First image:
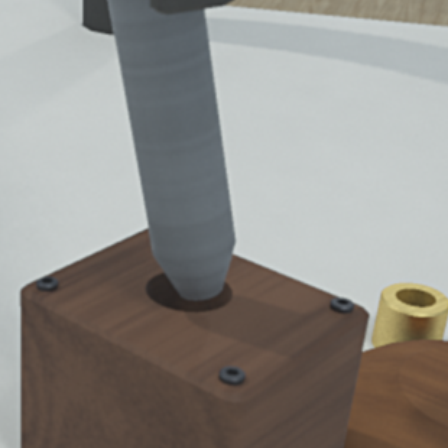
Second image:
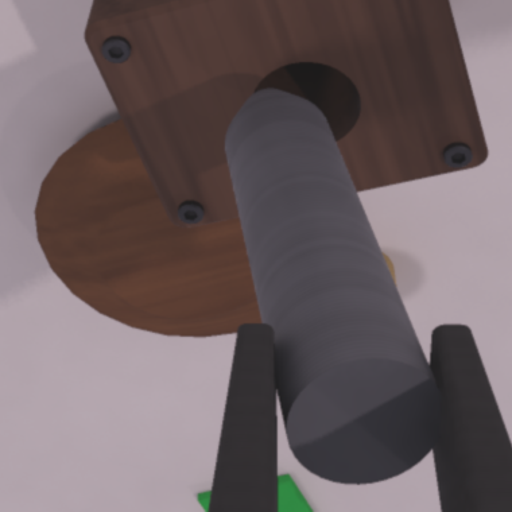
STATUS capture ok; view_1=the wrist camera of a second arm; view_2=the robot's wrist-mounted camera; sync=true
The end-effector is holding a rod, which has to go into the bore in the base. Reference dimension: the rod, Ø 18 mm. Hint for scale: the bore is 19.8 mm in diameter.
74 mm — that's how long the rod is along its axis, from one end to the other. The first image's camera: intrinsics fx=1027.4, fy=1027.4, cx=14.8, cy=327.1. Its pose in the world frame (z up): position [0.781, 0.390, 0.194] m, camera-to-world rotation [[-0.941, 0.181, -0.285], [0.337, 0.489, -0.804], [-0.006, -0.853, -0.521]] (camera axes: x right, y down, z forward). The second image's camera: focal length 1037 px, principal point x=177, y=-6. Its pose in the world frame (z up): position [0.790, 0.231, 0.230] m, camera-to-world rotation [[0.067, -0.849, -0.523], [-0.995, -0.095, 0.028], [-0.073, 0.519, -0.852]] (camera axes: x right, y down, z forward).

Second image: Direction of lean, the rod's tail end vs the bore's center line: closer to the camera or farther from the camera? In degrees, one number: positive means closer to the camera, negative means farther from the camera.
9.5
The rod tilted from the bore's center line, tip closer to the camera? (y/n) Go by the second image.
No
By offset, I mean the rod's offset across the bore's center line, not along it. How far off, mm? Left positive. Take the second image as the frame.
7 mm
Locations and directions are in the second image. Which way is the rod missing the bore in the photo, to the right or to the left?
It's missing it to the left.
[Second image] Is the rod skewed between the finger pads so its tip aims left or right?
Left
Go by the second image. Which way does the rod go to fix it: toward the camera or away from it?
Away from the camera, 2 mm.
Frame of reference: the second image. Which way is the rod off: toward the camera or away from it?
Toward the camera, 2 mm.
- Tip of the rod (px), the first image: x=200, y=289
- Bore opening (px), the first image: x=188, y=290
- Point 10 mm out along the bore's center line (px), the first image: x=192, y=251
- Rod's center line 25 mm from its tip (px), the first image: x=184, y=185
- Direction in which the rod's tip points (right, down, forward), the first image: [0.22, 0.86, 0.46]
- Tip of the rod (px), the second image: x=268, y=111
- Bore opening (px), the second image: x=305, y=106
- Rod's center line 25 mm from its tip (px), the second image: x=292, y=187
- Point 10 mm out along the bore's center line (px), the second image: x=307, y=141
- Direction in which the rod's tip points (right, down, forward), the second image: [-0.07, -0.36, 0.93]
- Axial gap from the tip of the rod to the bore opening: 4 mm
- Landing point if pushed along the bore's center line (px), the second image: x=268, y=98
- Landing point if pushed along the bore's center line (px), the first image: x=199, y=305
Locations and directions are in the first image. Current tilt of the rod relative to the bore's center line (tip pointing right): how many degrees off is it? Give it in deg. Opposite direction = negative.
12.8
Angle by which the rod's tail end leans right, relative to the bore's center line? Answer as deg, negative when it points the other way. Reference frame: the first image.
-12.8
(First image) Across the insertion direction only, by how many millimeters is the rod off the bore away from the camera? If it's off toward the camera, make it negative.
-6 mm
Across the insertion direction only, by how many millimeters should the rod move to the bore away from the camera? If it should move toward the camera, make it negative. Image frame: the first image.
+6 mm
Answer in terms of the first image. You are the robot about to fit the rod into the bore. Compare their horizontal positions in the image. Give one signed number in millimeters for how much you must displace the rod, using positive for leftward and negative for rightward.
+3 mm
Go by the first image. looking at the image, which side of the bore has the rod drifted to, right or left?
right
